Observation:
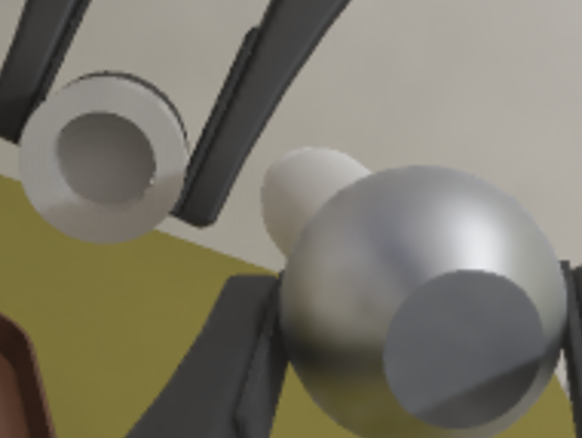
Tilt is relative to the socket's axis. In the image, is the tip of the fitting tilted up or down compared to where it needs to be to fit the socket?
up
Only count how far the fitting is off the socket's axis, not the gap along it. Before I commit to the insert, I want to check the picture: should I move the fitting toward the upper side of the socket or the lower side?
Move it toward the upper side in the picture.
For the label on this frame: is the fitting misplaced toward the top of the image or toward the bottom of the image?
Bottom
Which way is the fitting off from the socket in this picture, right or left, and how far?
Right, 30 mm
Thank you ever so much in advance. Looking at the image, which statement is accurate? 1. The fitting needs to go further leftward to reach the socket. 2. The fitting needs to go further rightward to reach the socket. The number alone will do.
1
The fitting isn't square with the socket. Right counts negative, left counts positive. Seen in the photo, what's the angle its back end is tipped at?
-6.9°
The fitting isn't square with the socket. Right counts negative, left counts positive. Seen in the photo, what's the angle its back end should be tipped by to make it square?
6.9°
